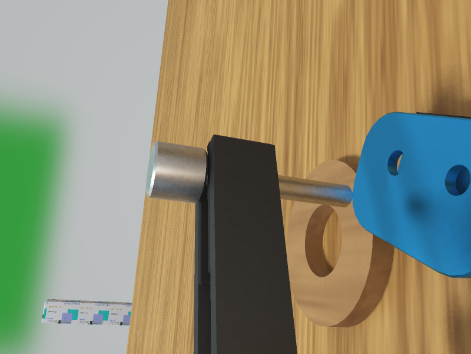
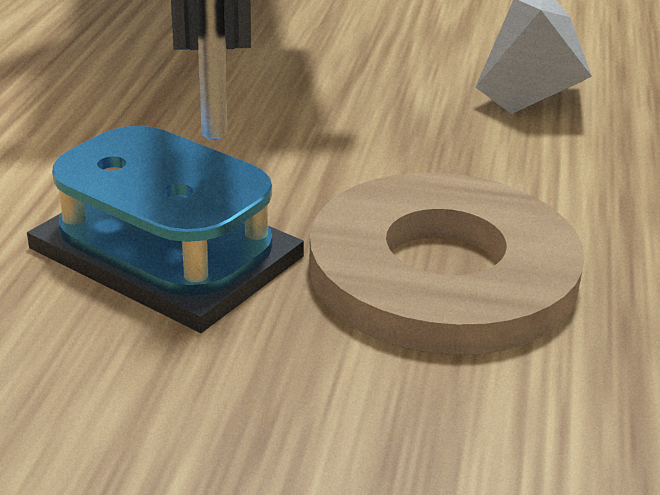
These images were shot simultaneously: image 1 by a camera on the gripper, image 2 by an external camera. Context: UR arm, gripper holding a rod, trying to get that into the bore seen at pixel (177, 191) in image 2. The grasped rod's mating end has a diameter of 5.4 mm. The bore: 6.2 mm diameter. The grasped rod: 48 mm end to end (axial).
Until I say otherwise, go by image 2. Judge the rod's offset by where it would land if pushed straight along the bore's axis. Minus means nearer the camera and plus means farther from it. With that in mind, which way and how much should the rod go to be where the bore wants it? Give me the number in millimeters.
-6 mm
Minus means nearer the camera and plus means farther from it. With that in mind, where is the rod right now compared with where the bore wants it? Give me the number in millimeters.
+6 mm
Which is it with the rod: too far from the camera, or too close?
Too far from the camera, 6 mm.
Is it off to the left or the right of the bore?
right
